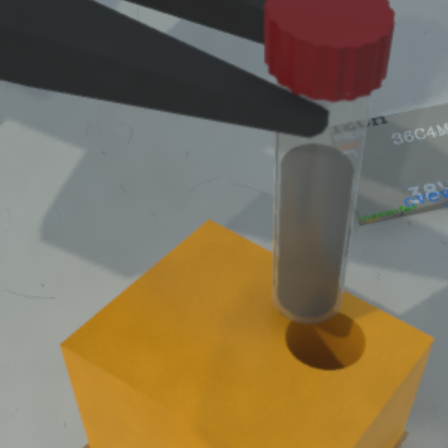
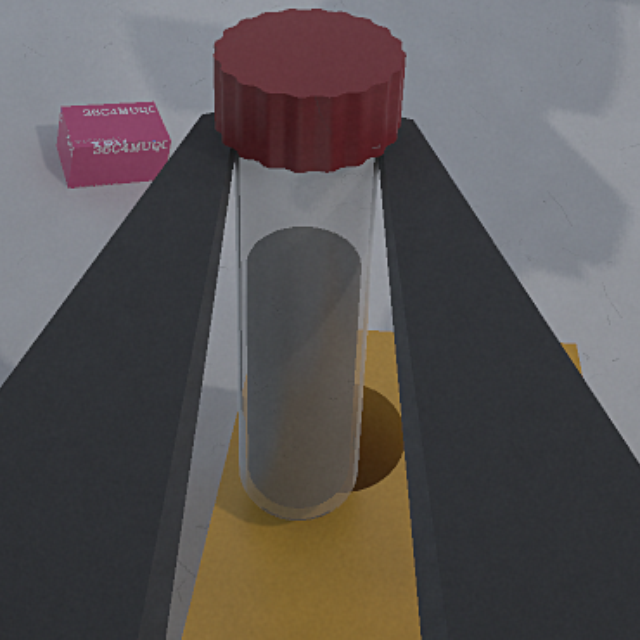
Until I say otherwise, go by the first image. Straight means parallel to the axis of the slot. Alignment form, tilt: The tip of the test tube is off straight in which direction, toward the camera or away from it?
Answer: The tip is off straight by 3° away from the camera.

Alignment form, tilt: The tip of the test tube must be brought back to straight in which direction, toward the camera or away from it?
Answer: The tip must be brought back 3° toward the camera.

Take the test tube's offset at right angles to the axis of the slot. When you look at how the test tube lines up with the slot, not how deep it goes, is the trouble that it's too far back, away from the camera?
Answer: Yes

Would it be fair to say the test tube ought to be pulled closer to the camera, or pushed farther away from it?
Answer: pulled

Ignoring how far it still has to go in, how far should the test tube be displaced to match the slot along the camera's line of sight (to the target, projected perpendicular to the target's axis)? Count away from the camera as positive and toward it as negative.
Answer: -10 mm

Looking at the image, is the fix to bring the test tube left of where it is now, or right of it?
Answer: The fix is to bring it right.

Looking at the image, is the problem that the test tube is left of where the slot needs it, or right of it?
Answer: It's left of it.

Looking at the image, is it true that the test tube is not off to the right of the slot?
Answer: Yes
